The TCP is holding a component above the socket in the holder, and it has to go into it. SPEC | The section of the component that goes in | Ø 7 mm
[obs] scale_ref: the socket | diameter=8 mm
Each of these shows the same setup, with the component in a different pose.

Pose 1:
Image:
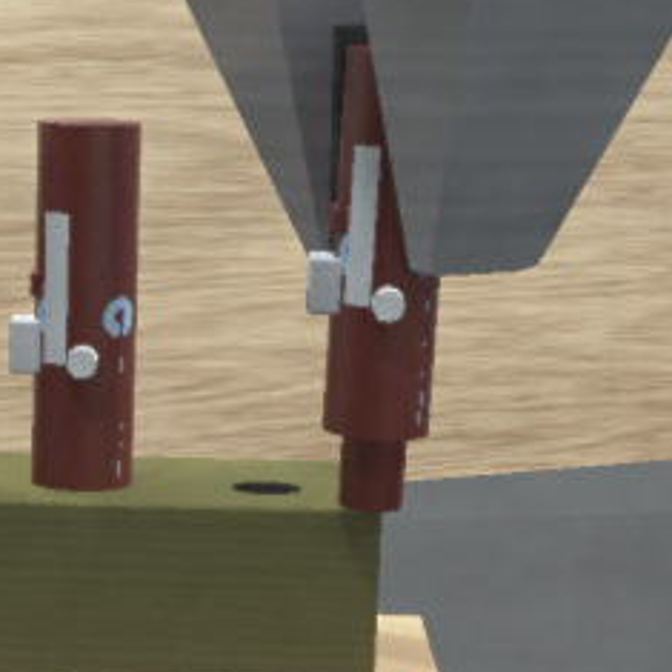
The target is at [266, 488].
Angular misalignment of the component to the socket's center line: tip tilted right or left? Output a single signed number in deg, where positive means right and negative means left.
-2

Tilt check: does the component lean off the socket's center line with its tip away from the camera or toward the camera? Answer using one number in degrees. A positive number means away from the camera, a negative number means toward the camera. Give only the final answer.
2

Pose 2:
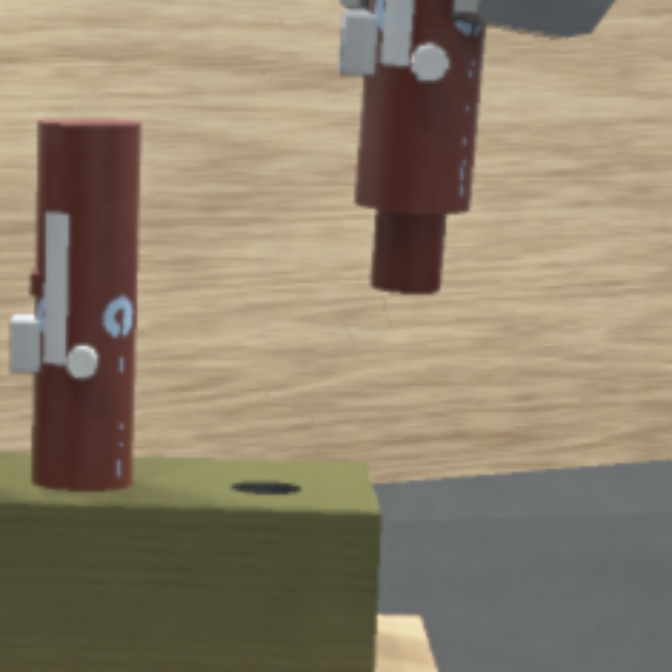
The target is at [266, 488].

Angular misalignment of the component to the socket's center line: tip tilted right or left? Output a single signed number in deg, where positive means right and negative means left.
-2

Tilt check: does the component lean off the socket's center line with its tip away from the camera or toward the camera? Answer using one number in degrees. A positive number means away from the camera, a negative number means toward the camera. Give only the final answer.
3

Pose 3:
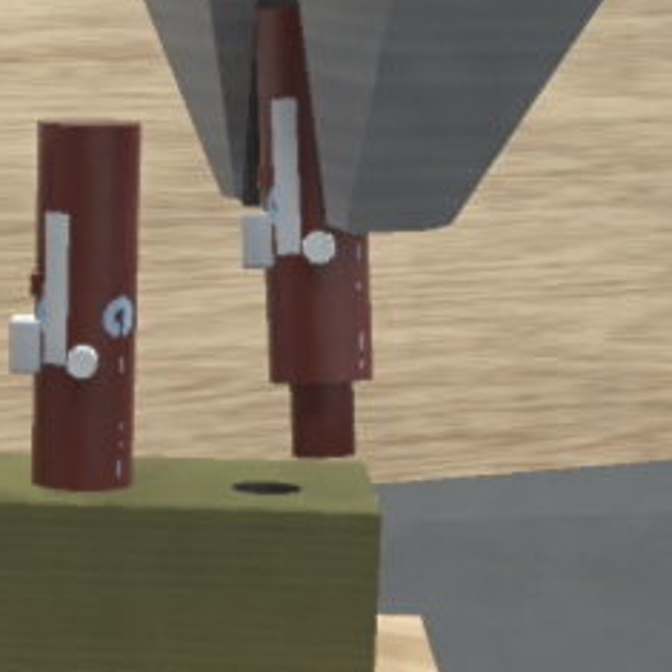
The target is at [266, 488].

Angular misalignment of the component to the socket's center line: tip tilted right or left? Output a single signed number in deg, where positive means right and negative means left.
4

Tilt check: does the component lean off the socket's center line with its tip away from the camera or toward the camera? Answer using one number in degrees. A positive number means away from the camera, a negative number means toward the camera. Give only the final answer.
-6

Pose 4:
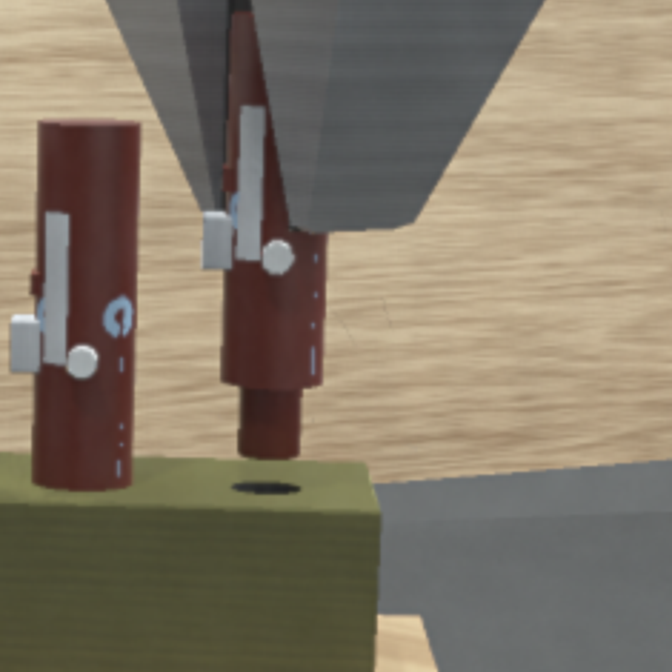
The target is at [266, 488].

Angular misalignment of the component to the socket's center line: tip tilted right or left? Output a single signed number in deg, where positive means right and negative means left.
0

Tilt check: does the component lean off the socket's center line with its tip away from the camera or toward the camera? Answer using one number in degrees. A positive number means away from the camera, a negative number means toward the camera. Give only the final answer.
0

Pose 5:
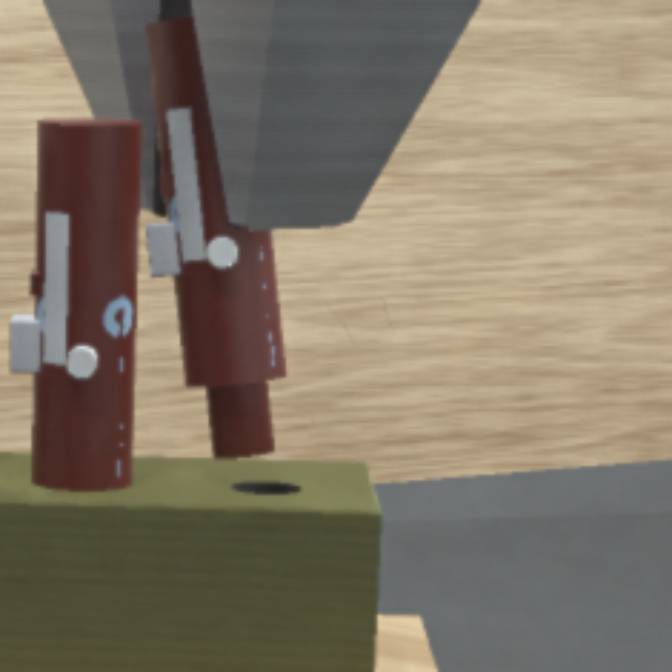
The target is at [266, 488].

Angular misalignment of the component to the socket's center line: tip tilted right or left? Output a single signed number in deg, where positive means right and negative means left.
8

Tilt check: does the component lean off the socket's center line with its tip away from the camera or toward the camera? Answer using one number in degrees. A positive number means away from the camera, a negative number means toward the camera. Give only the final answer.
-5

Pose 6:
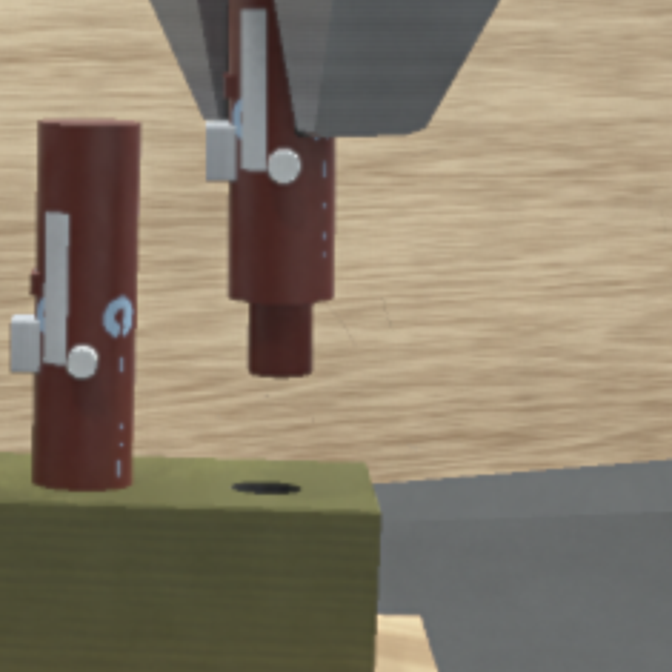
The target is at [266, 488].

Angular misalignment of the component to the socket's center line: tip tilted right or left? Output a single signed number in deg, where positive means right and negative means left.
2

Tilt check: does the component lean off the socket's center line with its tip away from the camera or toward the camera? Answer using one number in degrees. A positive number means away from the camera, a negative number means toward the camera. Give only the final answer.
1

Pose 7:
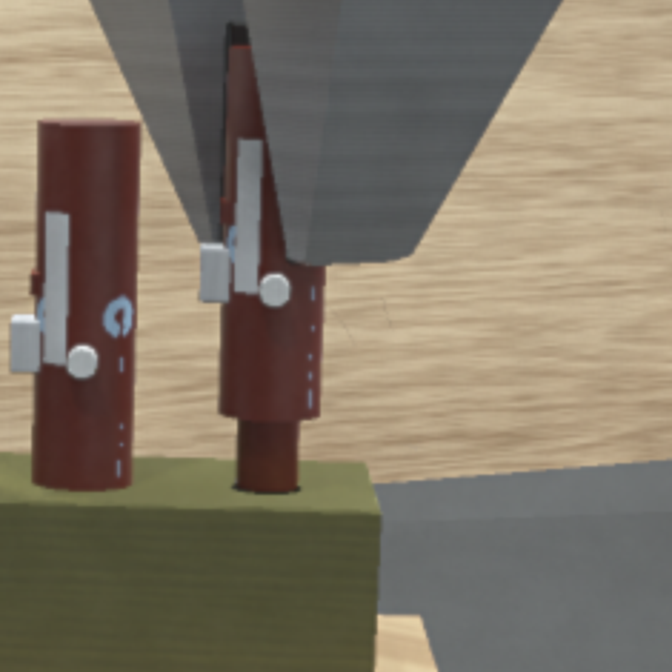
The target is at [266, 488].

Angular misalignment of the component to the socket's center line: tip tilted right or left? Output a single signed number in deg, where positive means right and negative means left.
0

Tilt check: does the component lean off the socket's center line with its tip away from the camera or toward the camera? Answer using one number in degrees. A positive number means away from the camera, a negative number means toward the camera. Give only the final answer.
0

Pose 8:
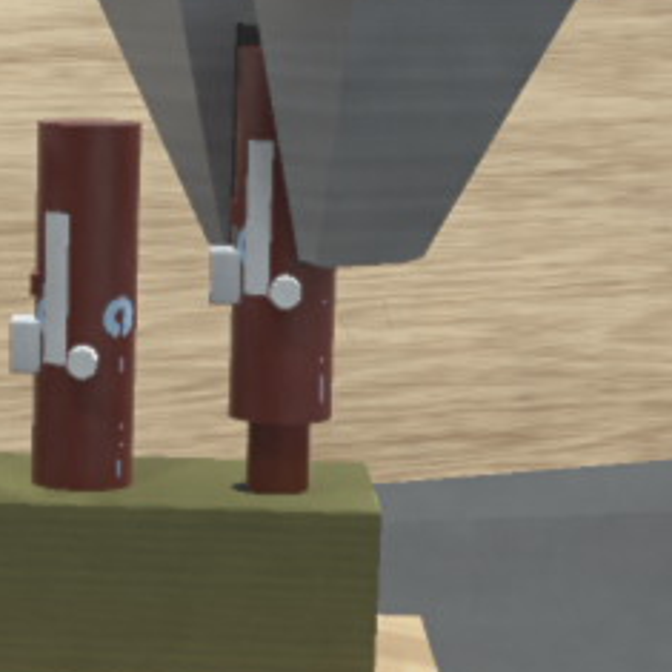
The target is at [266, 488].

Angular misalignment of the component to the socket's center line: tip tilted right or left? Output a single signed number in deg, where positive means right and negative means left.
0

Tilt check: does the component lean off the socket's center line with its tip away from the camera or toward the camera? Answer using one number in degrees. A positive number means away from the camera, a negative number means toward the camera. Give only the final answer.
0
